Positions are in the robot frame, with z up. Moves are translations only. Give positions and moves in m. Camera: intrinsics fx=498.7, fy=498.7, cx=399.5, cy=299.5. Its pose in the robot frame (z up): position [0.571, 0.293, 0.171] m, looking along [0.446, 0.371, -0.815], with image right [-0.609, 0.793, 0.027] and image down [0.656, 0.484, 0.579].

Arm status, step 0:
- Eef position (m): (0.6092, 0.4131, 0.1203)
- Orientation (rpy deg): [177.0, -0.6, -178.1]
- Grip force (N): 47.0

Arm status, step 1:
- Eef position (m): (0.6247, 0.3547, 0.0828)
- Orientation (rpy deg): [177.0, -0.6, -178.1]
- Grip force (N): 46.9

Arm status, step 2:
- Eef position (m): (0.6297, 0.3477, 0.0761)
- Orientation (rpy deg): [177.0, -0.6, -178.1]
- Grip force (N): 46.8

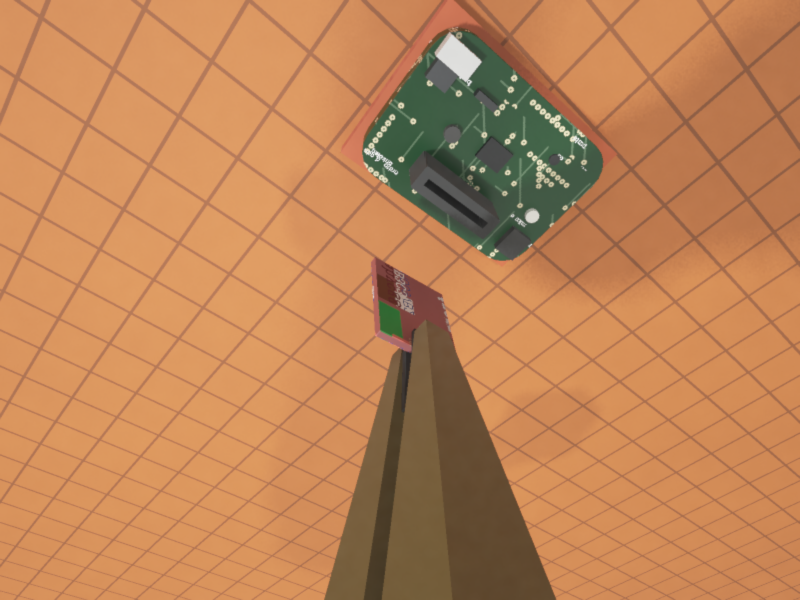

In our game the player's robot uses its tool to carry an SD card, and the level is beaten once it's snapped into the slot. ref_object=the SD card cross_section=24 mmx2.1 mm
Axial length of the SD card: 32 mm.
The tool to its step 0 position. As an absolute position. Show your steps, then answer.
Now at (0.6297, 0.3477, 0.0761)
Move by (-0.0205, 0.0654, 0.0442)
x: 0.6297 - 0.0205 = 0.6092
y: 0.3477 + 0.0654 = 0.4131
z: 0.0761 + 0.0442 = 0.1203
Answer: (0.6092, 0.4131, 0.1203)
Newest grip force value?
46.8 N
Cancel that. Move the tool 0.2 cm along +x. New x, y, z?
(0.6317, 0.3477, 0.0761)
